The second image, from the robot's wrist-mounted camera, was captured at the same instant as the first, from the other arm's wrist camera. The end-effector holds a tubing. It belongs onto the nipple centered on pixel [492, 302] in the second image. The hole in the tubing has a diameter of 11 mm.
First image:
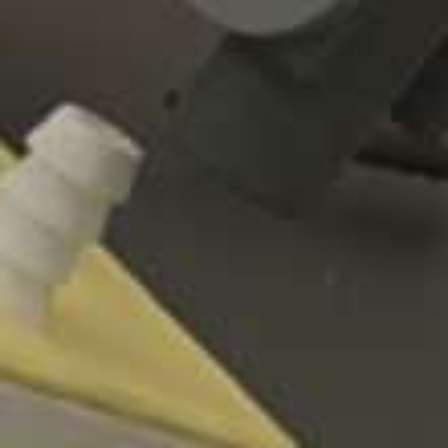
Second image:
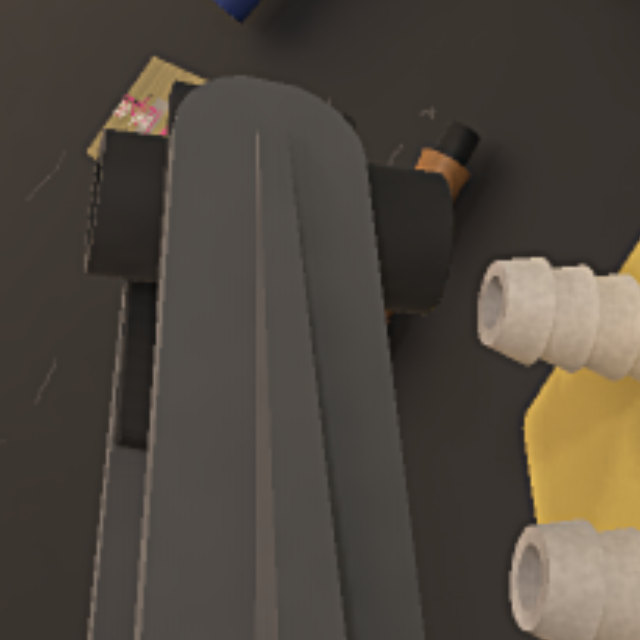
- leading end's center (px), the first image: [230, 176]
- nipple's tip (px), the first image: [102, 130]
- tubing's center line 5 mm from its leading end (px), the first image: [264, 129]
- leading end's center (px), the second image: [433, 243]
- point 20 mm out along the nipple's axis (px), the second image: [297, 265]
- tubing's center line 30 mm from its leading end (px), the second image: [154, 207]
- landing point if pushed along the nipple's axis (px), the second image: [463, 248]
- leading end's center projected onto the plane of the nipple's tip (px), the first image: [208, 208]
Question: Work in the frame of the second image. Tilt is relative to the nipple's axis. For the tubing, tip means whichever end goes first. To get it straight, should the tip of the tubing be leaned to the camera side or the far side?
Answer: Lean it 2° to the far side.
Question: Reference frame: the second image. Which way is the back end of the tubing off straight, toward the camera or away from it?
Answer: Away from the camera, by 2°.
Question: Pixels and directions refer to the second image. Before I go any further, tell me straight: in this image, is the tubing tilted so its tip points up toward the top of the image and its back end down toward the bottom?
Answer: Yes
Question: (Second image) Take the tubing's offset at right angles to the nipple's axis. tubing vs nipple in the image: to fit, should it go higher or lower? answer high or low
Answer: low
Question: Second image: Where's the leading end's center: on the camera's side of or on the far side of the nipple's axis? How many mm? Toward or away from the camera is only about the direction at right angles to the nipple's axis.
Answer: far side, 11 mm
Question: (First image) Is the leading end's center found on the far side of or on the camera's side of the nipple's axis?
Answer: camera's side
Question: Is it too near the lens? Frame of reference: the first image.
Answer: Yes
